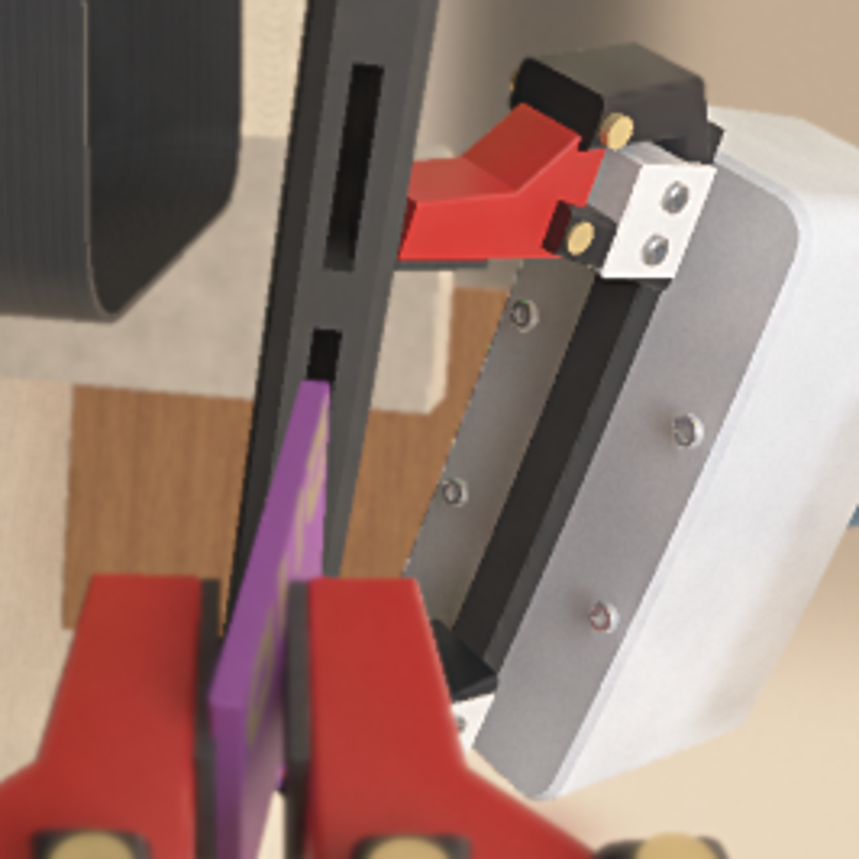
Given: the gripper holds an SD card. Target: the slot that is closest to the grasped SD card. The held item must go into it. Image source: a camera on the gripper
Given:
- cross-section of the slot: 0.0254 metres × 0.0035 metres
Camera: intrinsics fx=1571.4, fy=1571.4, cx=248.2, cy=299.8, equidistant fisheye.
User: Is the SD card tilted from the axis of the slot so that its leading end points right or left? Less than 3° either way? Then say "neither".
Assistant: right
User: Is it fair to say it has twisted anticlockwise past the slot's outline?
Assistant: Yes
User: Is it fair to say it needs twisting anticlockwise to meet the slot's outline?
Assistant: No
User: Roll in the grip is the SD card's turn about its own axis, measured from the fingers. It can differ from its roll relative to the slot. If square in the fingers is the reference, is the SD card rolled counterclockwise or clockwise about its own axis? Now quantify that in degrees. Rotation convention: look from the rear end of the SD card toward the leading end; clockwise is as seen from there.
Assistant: counterclockwise, 1°
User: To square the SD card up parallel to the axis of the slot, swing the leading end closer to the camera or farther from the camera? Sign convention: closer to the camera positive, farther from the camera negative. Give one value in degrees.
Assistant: -5
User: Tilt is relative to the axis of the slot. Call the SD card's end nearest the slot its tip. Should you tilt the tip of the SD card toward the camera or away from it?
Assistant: away
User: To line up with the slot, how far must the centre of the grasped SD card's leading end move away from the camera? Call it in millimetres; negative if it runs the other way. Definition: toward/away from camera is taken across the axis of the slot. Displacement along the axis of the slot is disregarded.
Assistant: -1.5
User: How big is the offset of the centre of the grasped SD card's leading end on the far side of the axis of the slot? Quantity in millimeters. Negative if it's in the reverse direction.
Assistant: 1.5
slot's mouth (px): (352, 170)
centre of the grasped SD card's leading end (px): (311, 498)
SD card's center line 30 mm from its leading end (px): (233, 796)
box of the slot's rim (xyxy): [321, 62, 384, 272]
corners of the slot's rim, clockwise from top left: (352, 62), (384, 66), (352, 272), (321, 269)
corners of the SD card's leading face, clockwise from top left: (302, 378), (329, 382), (319, 604), (295, 600)
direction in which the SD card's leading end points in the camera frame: [0.20, -0.57, 0.80]
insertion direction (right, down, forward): [0.01, -0.49, 0.87]
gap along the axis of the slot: 57.4 mm
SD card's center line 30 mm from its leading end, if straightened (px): (319, 774)
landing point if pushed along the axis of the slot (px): (301, 186)
